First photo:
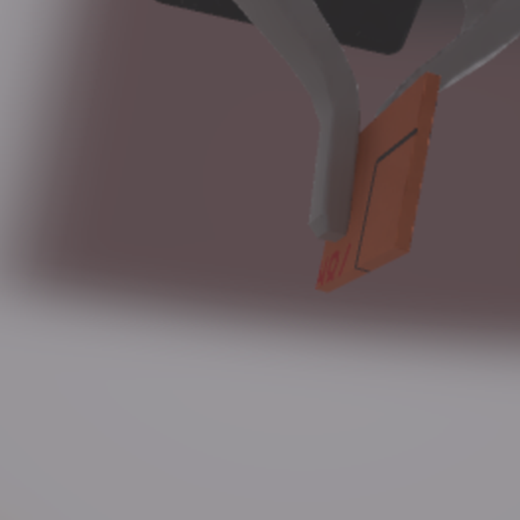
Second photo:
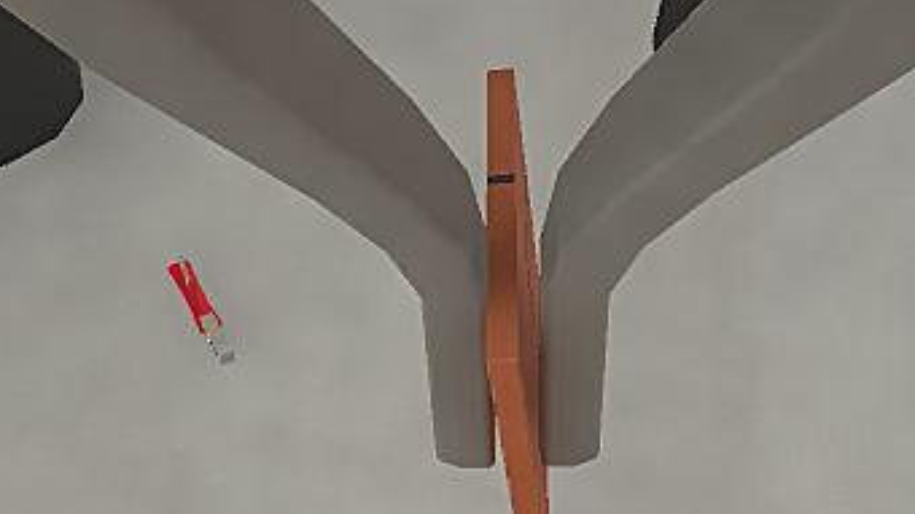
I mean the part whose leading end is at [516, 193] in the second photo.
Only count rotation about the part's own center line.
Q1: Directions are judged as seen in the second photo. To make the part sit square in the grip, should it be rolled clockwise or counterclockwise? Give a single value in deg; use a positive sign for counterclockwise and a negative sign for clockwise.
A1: -6
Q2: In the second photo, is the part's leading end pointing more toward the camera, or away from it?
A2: away
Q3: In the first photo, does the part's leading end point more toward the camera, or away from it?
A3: toward
